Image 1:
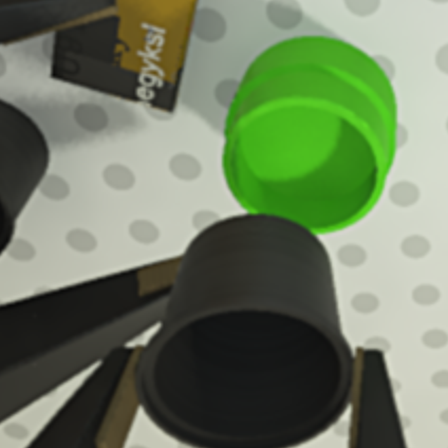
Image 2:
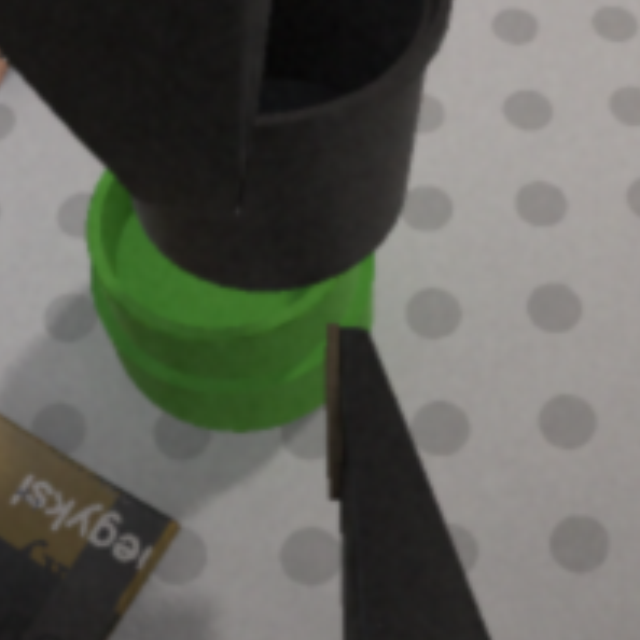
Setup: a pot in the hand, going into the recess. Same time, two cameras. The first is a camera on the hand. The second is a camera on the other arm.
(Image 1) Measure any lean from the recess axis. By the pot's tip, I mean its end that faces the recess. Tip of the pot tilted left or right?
Left

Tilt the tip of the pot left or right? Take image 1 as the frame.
Right

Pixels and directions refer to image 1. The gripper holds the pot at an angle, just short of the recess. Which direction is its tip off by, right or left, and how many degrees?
Left, 6.6 degrees

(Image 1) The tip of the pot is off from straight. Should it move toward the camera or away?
toward

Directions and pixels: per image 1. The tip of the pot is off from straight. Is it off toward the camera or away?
away

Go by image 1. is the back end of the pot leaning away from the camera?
no

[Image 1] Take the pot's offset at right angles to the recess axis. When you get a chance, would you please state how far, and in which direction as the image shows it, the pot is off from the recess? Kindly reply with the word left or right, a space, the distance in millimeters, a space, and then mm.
left 4.5 mm

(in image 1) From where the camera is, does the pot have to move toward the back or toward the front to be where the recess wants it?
front

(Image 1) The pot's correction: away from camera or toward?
Toward the camera.
